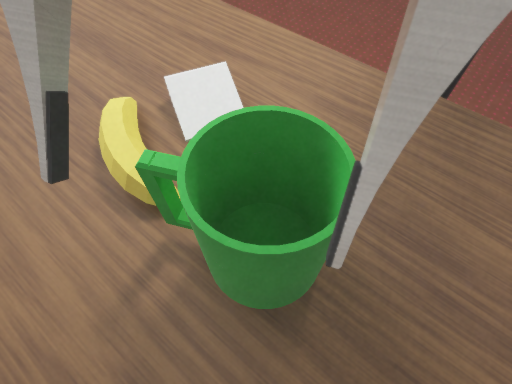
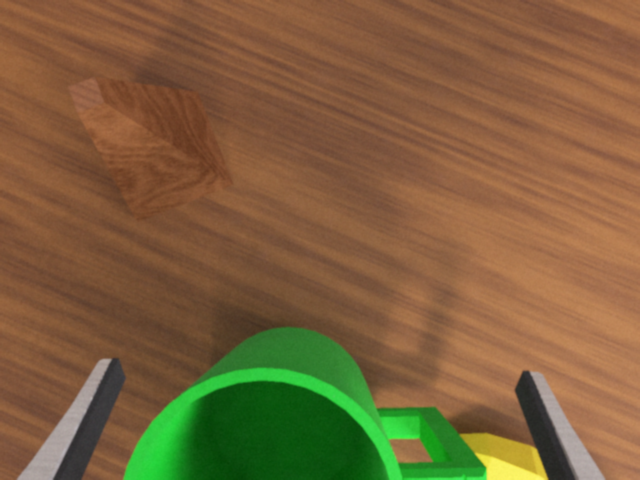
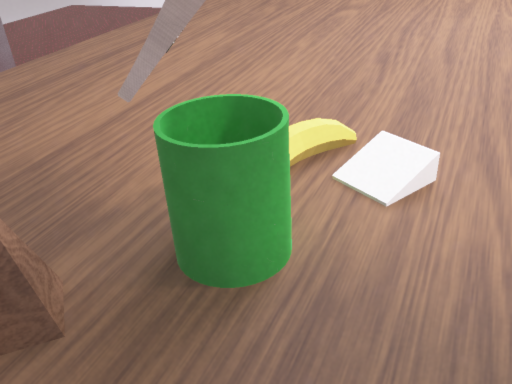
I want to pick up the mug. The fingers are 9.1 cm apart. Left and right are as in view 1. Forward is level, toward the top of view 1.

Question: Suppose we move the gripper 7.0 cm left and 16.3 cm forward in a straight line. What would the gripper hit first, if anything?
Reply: Nothing
